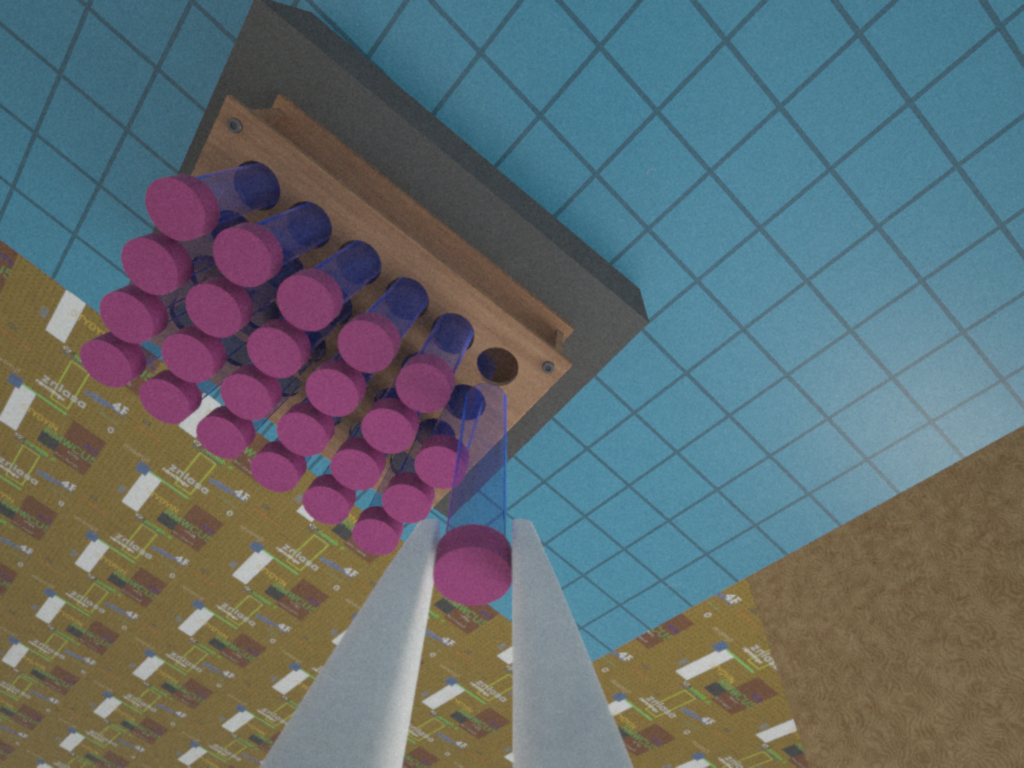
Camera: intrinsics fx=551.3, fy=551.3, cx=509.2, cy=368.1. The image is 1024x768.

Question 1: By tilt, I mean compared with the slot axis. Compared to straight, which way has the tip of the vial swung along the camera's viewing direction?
Away from the camera
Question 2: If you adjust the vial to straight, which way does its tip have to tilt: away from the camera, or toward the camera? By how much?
Toward the camera, 2 degrees
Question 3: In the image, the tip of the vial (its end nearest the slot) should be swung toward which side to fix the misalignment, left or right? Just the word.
right
